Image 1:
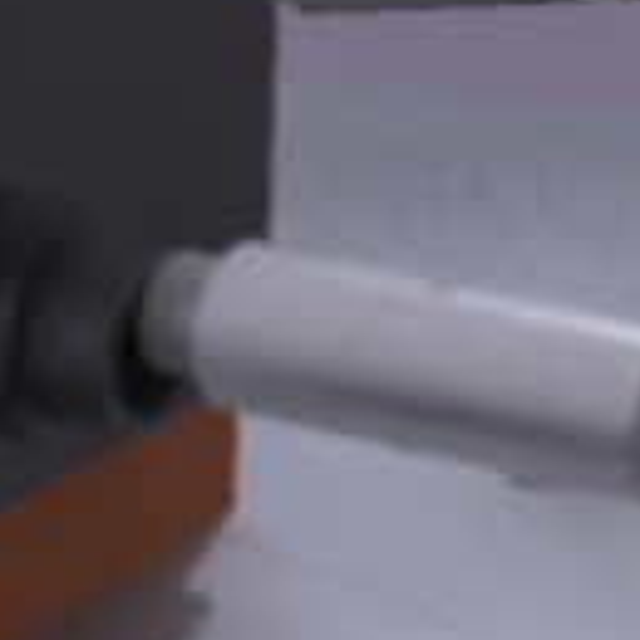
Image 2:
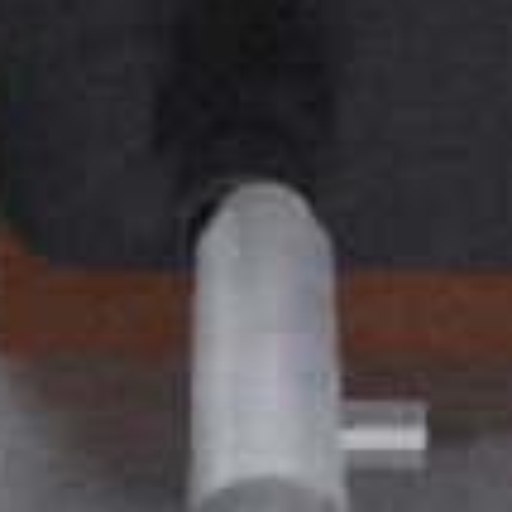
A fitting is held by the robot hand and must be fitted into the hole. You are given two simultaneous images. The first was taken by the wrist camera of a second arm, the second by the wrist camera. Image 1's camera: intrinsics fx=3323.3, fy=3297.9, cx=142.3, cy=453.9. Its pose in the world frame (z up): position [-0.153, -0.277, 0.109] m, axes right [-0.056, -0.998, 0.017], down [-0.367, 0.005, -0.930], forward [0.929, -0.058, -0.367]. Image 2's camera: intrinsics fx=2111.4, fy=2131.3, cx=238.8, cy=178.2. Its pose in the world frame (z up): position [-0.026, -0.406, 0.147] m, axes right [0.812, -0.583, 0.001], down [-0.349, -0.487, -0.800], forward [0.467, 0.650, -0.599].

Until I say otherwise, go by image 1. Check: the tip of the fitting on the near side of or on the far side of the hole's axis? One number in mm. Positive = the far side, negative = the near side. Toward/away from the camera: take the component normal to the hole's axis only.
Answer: 0.6
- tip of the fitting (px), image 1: (172, 310)
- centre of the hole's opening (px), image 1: (155, 349)
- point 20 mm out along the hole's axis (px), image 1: (418, 410)
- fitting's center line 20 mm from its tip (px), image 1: (436, 368)
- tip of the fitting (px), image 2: (263, 219)
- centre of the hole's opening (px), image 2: (244, 239)
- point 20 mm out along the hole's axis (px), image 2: (242, 400)
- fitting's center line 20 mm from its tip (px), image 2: (266, 379)
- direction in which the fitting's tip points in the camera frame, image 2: [0.00, -0.60, 0.80]
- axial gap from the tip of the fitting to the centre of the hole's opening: 0.2 mm
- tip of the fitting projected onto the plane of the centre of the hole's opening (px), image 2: (263, 217)
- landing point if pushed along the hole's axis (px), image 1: (169, 309)

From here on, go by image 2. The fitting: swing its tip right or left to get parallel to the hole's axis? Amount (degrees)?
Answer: 0.5 deg right
